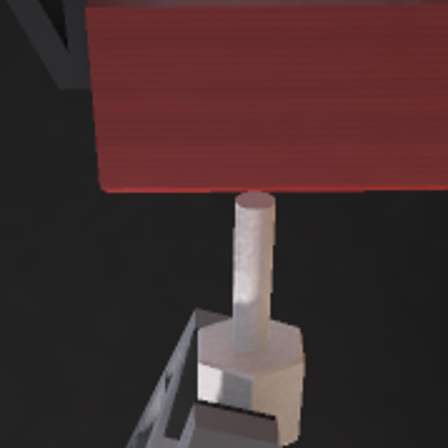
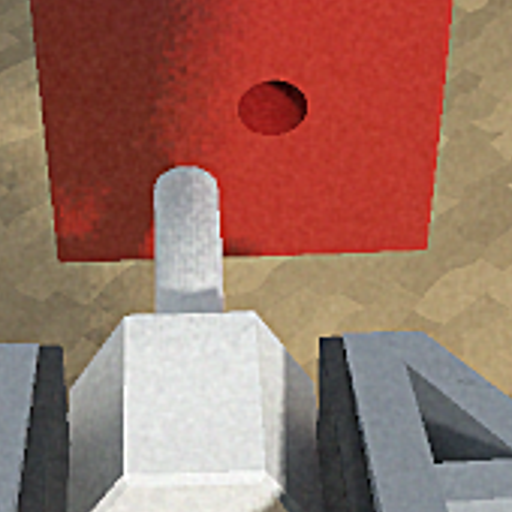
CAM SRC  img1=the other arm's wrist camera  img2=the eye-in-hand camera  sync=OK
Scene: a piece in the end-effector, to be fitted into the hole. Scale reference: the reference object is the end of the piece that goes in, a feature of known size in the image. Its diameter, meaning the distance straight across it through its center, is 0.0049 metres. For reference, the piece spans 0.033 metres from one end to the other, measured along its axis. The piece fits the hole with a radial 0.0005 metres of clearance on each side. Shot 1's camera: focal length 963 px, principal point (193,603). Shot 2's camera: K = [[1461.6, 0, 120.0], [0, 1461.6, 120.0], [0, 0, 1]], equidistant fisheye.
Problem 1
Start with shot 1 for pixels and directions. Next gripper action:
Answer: Move the piece 0.8 mm to the right and 7.3 mm toward the viewer. Then push it straight in.
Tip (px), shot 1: (255,200)
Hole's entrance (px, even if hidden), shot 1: (265,135)
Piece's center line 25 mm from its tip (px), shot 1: (248,377)
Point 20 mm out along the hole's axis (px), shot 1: (258,305)
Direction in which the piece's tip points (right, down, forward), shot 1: [-0.01, -0.68, -0.73]
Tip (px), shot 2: (186,190)
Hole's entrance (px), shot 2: (272,108)
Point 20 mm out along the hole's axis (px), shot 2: (291,279)
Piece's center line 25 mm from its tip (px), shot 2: (193,445)
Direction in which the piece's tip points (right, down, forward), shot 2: [0.01, -0.62, 0.78]
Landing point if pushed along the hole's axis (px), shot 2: (183,107)
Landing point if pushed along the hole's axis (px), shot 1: (258,109)
